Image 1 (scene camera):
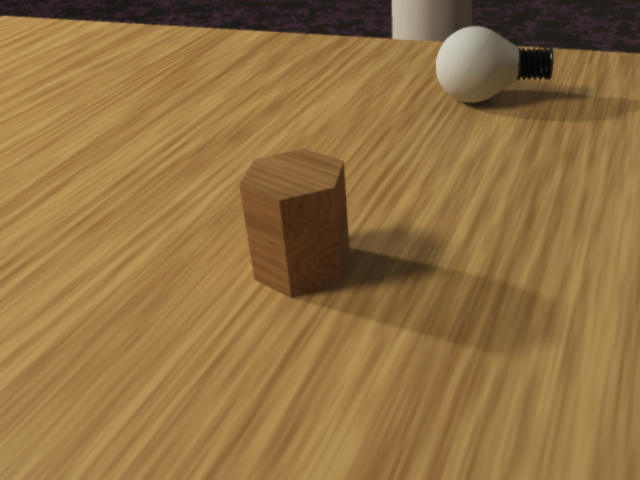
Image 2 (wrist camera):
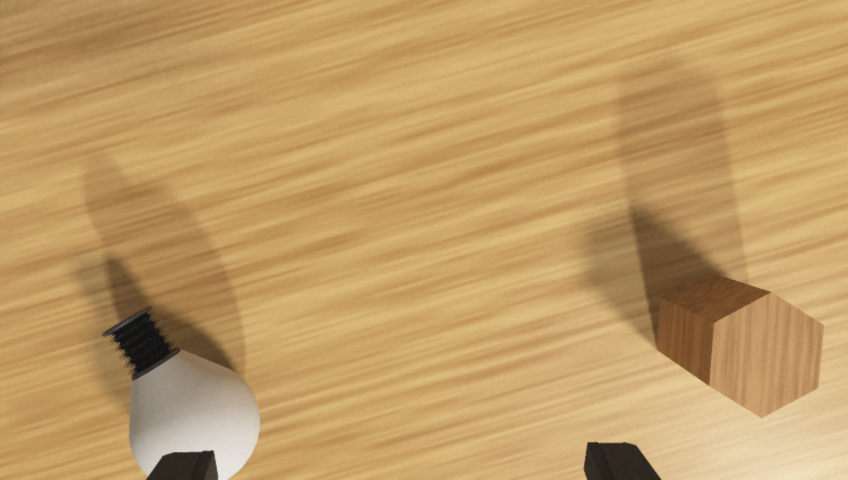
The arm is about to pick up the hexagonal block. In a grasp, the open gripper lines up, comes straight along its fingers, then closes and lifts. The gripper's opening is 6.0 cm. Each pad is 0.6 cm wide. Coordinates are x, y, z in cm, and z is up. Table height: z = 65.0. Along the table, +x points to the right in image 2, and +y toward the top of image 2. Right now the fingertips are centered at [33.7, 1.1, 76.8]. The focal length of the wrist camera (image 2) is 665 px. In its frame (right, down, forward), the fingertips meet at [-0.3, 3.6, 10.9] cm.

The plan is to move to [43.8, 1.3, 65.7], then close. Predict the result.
It's held firmly, and lifts cleanly.

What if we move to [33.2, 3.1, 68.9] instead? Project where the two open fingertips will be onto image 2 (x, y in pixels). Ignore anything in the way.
[274, 270] and [489, 268]

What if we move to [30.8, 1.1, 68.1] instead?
[200, 333] and [406, 330]

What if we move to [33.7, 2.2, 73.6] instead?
[257, 347] and [543, 343]

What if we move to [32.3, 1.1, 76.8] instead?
[129, 464] and [500, 455]

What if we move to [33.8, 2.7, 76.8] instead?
[220, 364] and [593, 358]

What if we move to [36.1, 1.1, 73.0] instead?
[374, 385] and [643, 380]
